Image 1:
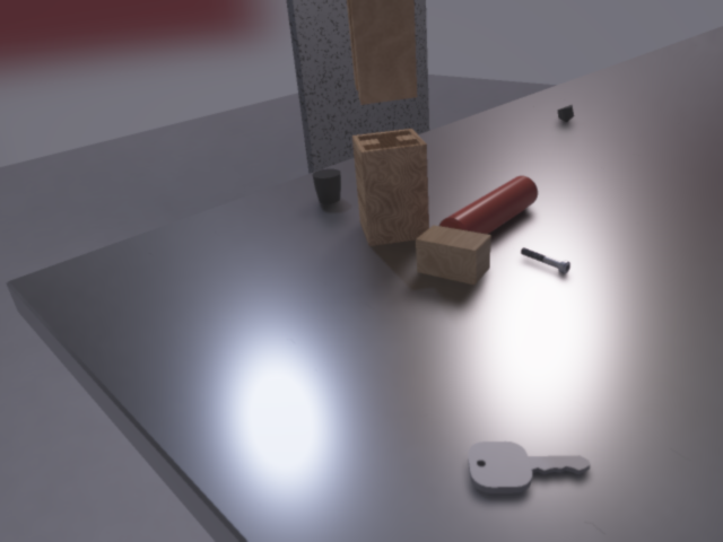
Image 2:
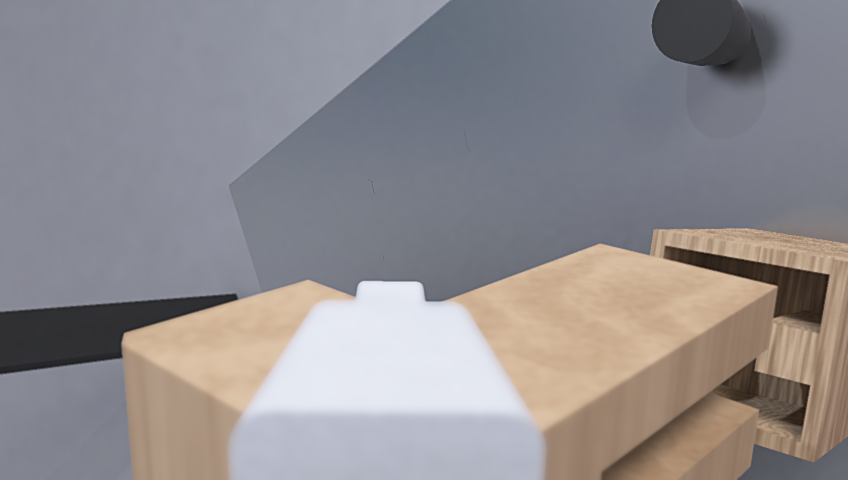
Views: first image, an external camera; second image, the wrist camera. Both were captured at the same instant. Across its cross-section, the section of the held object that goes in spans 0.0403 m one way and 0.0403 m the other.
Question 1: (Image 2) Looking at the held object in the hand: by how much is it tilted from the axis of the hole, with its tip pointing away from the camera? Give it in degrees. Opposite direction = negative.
-7
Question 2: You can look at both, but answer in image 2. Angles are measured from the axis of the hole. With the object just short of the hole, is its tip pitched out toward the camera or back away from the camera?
Out toward the camera
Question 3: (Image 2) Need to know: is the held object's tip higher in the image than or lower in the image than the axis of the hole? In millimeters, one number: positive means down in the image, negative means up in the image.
-1.1
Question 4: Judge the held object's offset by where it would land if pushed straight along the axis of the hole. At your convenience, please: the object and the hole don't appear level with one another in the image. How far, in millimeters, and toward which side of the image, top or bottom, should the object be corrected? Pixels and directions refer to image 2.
Toward the bottom, 1.1 mm
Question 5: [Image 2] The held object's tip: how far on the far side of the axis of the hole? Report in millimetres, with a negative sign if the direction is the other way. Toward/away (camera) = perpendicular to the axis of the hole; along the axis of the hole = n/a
-1.0
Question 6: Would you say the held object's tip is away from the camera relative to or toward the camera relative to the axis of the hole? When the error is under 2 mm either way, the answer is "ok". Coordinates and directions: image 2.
ok
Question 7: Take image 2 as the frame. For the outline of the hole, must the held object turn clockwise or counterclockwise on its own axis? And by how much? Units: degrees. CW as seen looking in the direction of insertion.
Counterclockwise, 2°
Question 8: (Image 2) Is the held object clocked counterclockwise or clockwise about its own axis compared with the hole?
Clockwise
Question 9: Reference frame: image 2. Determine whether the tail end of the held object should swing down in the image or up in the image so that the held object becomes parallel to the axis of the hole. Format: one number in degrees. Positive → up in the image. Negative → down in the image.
8
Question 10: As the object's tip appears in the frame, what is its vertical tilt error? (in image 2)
Tip tilted up
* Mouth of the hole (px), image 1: [387, 139]
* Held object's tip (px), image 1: [384, 90]
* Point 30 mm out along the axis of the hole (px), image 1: [385, 99]
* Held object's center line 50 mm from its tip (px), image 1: [380, 19]
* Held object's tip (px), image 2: [672, 350]
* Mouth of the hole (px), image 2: [729, 339]
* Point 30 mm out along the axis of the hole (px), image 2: [681, 352]
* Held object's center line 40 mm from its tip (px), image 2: [572, 411]
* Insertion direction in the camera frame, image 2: [0.64, -0.01, 0.77]
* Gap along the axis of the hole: 36.5 mm
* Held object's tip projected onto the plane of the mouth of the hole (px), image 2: [731, 334]
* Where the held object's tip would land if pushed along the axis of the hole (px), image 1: [387, 139]
